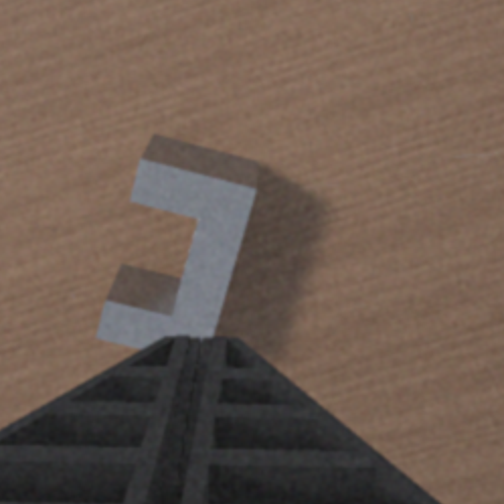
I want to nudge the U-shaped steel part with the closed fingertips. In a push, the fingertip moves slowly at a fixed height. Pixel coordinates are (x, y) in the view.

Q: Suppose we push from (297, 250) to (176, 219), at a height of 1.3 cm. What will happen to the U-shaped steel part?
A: It slides, and turns counterclockwise by about 40° (seen from above).
